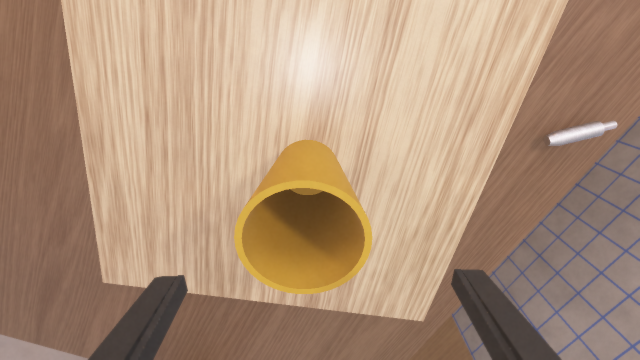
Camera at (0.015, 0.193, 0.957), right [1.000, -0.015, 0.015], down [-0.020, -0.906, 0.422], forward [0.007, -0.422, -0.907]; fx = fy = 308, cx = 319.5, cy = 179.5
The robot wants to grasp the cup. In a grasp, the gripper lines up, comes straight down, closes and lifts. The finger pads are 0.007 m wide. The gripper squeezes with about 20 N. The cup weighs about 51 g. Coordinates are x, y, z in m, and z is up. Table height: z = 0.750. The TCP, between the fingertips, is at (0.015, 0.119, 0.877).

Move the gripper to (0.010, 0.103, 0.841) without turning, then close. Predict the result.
The fingers miss it, and close on air.
